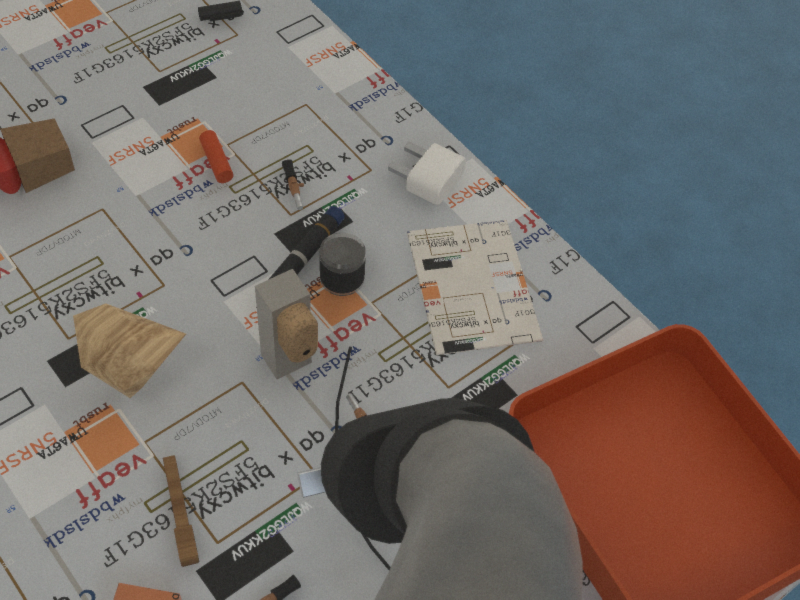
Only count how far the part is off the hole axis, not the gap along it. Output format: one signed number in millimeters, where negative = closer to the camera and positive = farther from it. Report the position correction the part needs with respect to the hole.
-33.0
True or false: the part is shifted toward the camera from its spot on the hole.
False
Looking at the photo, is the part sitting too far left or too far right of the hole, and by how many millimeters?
Too far right, 6.4 mm
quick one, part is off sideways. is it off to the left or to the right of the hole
to the right
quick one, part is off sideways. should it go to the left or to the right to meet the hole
to the left
